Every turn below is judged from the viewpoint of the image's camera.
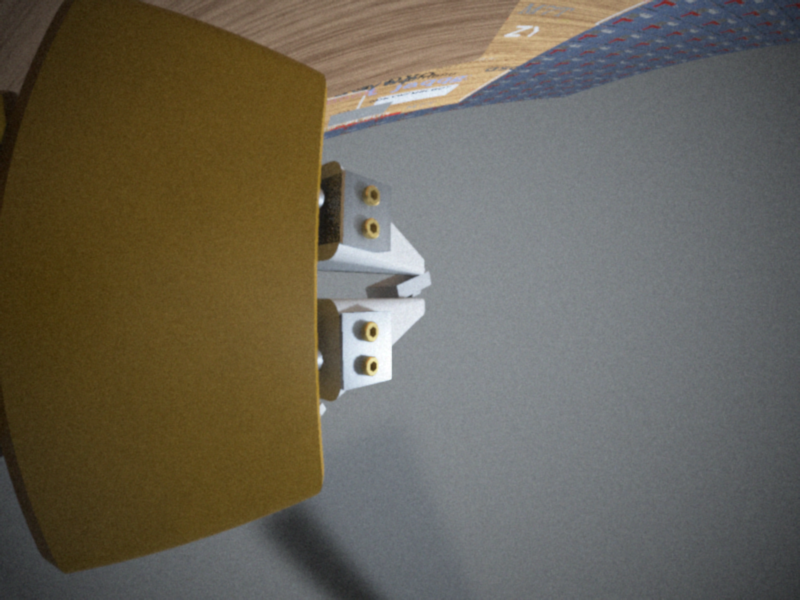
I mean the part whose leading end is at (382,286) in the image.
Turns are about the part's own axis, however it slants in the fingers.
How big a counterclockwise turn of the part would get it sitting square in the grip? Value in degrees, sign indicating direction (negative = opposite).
-17
